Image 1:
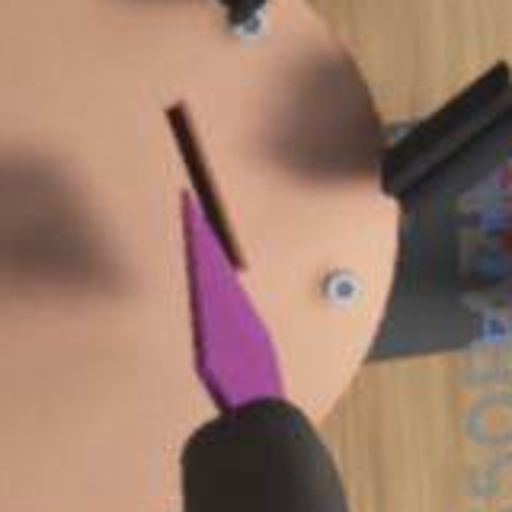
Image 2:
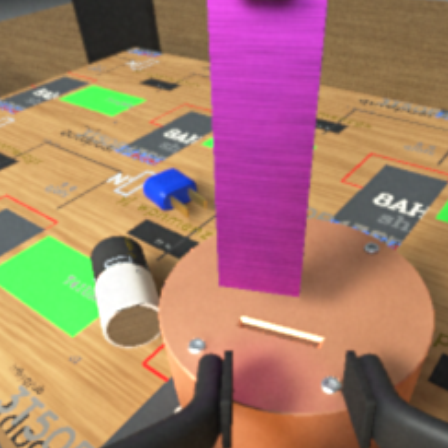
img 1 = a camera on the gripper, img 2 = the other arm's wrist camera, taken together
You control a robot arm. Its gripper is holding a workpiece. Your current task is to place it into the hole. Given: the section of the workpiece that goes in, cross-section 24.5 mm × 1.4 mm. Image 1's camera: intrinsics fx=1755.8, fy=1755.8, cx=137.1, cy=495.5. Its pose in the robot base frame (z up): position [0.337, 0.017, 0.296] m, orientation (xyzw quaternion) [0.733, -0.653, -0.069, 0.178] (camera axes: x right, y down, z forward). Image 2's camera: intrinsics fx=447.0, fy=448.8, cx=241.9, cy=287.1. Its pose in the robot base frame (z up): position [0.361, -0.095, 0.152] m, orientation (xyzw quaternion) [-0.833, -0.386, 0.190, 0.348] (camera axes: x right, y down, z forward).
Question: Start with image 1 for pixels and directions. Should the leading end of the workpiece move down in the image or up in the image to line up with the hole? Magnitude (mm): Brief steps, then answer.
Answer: Tip at (226, 261), hole at (203, 190)
Gap along the axis ≈ 13.9 mm
Pushed straight in, it lands at (209, 240)
Its miss has a component of 50.1 px down in the image
Scale that way ≈ 6.79 px/mm
Offset = 50.1 / 6.79 = 7.4 mm
Answer: 7.4 mm up
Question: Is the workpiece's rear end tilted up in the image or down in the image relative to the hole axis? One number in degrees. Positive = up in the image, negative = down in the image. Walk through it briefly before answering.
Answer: Tip at (226, 261)
50 mm back along its center line: (246, 387)
If it were straight, that would be at (304, 362)
The difference has a component of 23.7 px down in the image
At about 8.47 px/mm, that's 23.7 / 8.47 = 2.8 mm
Its rear end leans asin(2.8 / 50) = 3° that way, so its tip points up in the image
Answer: -3
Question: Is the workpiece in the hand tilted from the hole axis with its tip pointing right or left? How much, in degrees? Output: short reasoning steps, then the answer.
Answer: Tip at (226, 261)
50 mm back along its center line: (246, 387)
If it were straight, that would be at (304, 362)
The difference has a component of 56.8 px left
At about 8.67 px/mm, that's 56.8 / 8.67 = 6.6 mm
Its rear end leans asin(6.6 / 50) = 8° that way, so its tip points right
Answer: 8° right
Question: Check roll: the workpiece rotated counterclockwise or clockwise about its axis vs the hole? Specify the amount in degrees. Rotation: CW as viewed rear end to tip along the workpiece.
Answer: 9° counterclockwise
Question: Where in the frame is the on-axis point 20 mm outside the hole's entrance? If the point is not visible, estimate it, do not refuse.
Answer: (228, 218)
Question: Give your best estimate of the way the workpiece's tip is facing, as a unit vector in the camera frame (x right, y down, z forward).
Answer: [0.00, -0.41, 0.91]
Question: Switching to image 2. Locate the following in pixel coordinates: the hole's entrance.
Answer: (279, 332)
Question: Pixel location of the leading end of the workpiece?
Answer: (258, 291)
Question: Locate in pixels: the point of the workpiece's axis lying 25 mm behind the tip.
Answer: (260, 214)
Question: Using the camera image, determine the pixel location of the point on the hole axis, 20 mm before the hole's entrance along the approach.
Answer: (279, 285)
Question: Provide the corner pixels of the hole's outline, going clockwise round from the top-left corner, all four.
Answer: (242, 319), (320, 339), (318, 346), (239, 325)
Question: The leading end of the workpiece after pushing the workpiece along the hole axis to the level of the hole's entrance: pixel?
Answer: (259, 322)
